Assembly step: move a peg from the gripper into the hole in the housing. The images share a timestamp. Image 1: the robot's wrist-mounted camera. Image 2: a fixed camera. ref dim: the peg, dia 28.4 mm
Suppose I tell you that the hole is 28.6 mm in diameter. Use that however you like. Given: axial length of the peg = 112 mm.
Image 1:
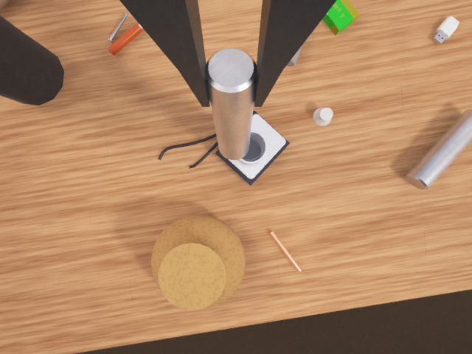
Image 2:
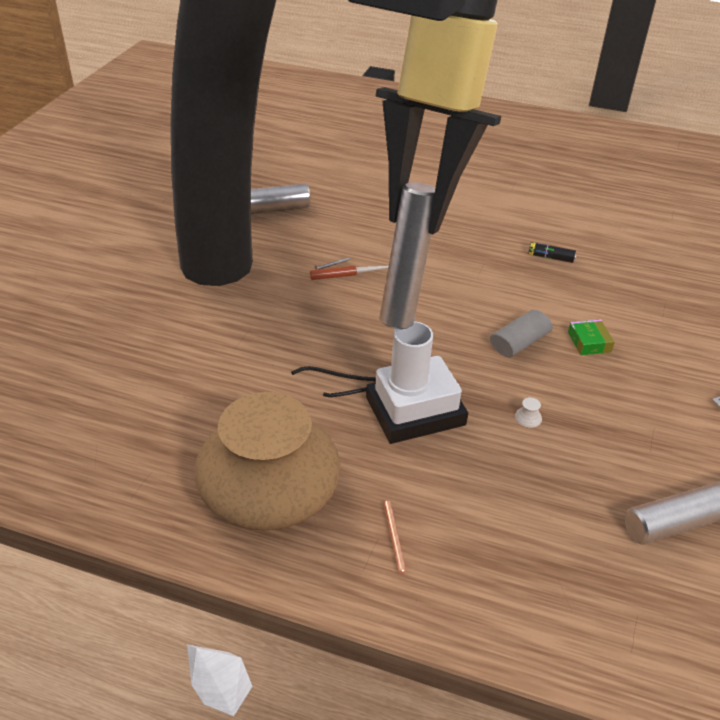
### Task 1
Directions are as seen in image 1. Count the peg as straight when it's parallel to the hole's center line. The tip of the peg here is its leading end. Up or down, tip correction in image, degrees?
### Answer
Up 16°
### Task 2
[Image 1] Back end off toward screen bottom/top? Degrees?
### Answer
Toward screen top, 16°
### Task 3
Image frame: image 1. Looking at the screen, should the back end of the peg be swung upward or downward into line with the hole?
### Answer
downward
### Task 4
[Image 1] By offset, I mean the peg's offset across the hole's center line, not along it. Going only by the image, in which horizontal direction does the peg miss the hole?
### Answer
Leftward
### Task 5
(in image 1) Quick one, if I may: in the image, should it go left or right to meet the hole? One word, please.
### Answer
right
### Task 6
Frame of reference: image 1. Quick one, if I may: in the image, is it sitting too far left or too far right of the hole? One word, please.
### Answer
left
